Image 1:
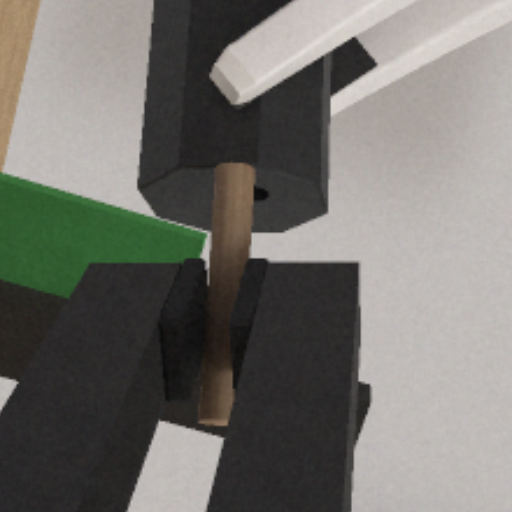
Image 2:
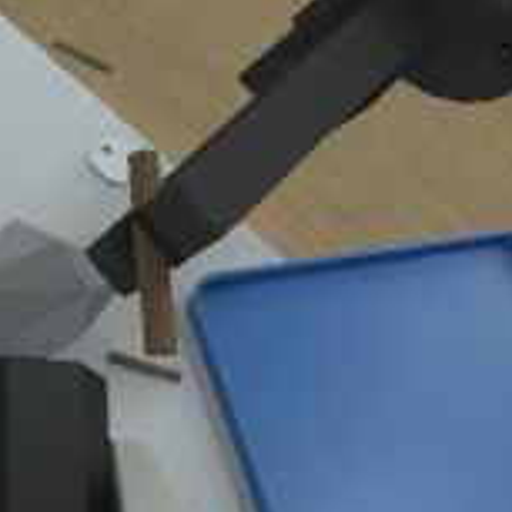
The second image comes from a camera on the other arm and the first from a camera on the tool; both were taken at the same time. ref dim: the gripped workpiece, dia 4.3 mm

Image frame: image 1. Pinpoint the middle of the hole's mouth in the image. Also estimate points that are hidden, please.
(247, 193)

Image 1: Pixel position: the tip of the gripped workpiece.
(235, 169)

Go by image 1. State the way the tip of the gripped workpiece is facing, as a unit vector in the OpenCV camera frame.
[0.01, -0.94, 0.33]

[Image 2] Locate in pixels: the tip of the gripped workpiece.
(161, 352)

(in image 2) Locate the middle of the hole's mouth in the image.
(36, 376)

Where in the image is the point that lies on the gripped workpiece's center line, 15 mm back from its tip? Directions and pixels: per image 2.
(151, 244)

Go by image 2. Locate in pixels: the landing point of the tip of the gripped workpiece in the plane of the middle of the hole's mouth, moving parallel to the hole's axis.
(163, 383)

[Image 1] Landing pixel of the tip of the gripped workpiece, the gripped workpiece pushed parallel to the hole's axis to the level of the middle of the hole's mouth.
(237, 136)

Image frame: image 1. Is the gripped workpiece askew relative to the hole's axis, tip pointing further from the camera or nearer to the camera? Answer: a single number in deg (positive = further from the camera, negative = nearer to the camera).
-2

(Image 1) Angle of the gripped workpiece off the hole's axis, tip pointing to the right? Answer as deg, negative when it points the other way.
0

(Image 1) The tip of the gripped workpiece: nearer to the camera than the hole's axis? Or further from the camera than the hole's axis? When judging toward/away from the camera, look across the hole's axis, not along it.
Nearer

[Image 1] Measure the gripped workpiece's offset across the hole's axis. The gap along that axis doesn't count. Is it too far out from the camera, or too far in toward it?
Too far in toward the camera, 17.2 mm.
